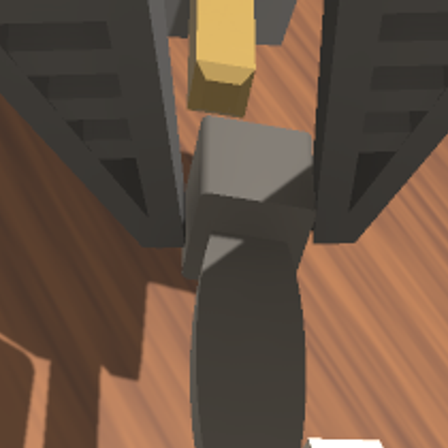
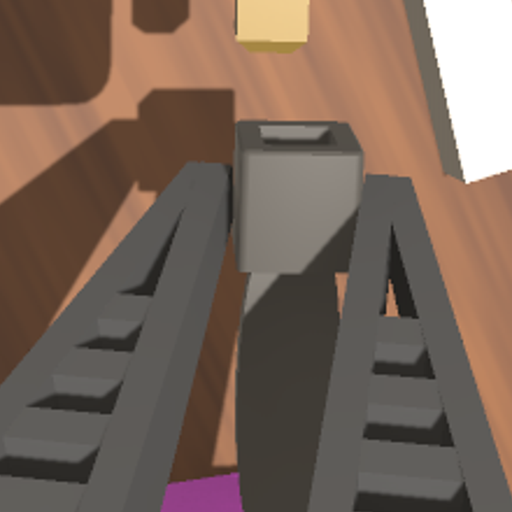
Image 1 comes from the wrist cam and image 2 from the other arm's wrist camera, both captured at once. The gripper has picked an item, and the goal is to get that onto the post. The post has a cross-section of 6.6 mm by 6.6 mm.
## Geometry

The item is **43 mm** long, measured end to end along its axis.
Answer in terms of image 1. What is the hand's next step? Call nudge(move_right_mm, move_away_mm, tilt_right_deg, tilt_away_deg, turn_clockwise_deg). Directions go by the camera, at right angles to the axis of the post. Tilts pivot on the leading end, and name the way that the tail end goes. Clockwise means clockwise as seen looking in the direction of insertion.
nudge(-2.8, -2.3, 0, -1, -1)
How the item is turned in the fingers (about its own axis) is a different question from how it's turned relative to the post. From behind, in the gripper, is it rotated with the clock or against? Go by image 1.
with
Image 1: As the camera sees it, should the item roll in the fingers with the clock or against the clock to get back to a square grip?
against the clock
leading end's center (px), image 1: [246, 166]
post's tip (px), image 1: [220, 97]
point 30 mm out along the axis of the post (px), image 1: [220, 289]
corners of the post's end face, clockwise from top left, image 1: [206, 79], [241, 85], [234, 114], [200, 109]
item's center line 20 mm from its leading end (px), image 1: [247, 300]
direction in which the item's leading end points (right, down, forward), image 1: [0.00, -0.82, 0.57]
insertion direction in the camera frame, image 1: [0.00, -0.81, 0.58]
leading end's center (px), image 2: [297, 135]
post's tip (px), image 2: [269, 48]
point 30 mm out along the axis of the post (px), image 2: [260, 341]
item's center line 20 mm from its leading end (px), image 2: [289, 324]
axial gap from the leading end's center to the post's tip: 8.9 mm
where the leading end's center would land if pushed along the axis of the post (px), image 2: [301, 46]
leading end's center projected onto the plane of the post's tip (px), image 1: [245, 114]
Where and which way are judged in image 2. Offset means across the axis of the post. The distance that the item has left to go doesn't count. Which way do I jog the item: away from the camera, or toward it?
toward
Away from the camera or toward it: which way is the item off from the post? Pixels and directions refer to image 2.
away
